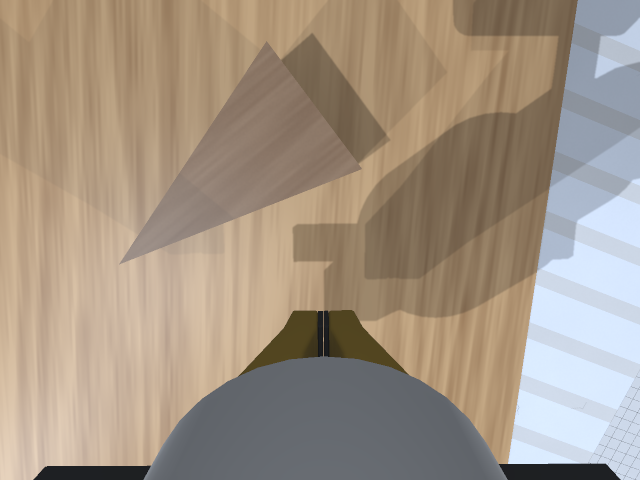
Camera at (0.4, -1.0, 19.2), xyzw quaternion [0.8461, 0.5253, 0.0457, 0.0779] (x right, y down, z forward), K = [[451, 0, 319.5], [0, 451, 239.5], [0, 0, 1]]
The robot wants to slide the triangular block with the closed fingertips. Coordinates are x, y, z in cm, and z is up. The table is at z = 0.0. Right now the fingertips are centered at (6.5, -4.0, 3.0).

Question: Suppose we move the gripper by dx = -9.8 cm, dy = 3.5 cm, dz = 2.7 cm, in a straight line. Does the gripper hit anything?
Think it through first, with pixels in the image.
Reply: Path of the gripper's tip: (323, 340) to (280, 30)
Height above the table: 3.0 cm to 5.7 cm
Nothing is in the way.
Answer: No

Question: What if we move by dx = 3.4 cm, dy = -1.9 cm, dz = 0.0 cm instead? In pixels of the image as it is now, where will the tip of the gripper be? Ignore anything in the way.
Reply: (317, 432)

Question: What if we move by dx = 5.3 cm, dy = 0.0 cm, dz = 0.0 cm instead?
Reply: (382, 453)

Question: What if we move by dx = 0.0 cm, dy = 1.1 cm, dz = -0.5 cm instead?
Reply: (349, 323)

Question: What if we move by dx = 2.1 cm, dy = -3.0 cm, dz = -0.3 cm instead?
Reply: (279, 413)

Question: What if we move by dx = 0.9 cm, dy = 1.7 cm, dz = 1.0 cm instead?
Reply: (377, 351)

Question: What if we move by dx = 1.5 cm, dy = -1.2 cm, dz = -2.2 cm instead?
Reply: (313, 361)
